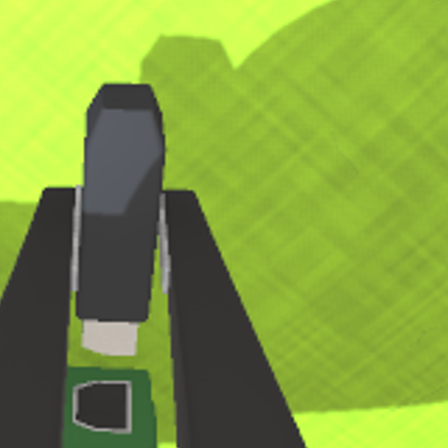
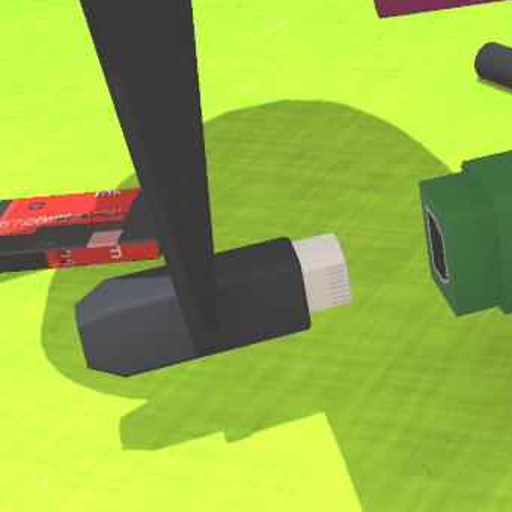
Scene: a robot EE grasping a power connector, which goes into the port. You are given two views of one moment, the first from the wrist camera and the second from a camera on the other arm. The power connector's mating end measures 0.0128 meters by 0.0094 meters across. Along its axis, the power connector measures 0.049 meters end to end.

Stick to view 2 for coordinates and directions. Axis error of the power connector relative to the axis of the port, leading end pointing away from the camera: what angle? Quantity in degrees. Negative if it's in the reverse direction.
0
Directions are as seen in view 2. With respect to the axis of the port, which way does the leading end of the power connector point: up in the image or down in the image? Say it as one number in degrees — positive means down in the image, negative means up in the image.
0
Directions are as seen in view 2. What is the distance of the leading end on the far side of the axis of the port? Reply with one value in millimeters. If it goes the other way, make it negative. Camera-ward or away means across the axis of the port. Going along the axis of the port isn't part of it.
-0.1
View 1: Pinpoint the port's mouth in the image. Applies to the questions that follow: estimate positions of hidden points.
(102, 405)
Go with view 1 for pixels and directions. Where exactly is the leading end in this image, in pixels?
(108, 333)
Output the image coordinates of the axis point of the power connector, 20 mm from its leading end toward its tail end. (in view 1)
(115, 246)
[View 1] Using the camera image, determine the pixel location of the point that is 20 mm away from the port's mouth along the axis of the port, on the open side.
(108, 328)
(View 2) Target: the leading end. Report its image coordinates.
(344, 270)
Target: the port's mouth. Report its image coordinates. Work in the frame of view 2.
(437, 248)
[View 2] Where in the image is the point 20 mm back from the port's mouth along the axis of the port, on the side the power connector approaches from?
(339, 273)
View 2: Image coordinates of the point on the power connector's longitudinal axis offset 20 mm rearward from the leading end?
(241, 296)
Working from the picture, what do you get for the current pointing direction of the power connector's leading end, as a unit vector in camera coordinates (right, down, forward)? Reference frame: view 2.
[0.92, -0.21, 0.33]
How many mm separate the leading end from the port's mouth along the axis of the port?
19.1 mm
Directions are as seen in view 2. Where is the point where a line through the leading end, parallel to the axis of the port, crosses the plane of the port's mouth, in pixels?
(437, 247)
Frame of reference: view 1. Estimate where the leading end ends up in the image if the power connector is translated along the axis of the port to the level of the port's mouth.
(102, 406)
